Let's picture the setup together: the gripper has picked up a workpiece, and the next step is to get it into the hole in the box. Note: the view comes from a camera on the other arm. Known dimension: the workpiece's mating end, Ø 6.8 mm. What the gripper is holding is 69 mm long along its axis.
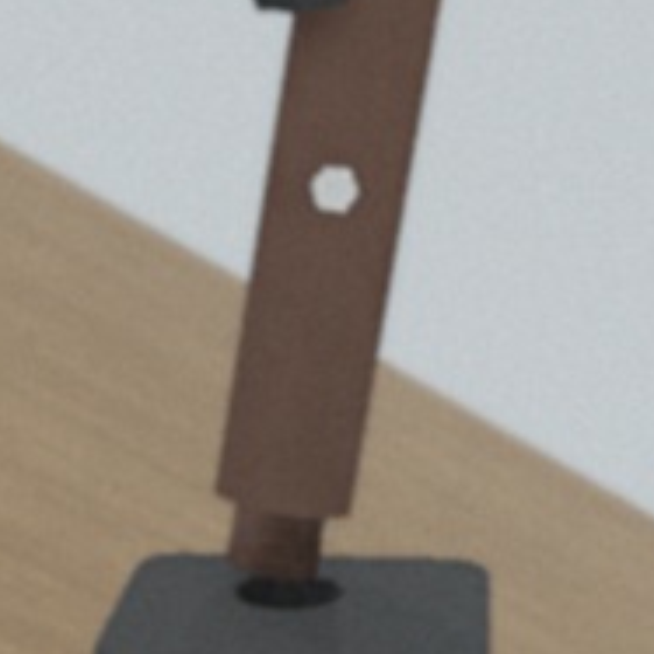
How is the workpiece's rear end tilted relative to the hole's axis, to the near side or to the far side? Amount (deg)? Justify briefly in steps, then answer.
If it were straight, the workpiece would be seen about 72° from end-on
It's seen about 79° from end-on
Its rear end leans 79 - 72 = 7° to the far side, so its tip points to the near side
So: 7° to the far side
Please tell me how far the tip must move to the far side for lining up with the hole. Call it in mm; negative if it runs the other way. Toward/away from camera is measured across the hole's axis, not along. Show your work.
Tip at (271, 568), hole at (289, 591)
Gap along the axis ≈ 1.1 mm
Pushed straight in, it lands at (271, 583)
Its miss has a component of 8.6 px to the far side
Scale that way ≈ 4.48 px/mm
Offset = 8.6 / 4.48 = 1.9 mm
So: -1.9
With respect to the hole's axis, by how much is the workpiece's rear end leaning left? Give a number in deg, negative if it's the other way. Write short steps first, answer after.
Tip at (271, 568)
30 mm back along its center line: (342, 154)
If it were straight, that would be at (265, 150)
The difference has a component of 76.8 px right
At about 14.48 px/mm, that's 76.8 / 14.48 = 5.3 mm
Its rear end leans asin(5.3 / 30) = 10° that way, so its tip points left
So: -10
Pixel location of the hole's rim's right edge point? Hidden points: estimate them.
(342, 590)
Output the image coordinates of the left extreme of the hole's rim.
(235, 592)
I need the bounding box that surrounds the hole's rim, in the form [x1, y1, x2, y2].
[235, 574, 342, 609]
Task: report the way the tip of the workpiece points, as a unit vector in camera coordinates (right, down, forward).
[-0.18, 0.97, 0.19]
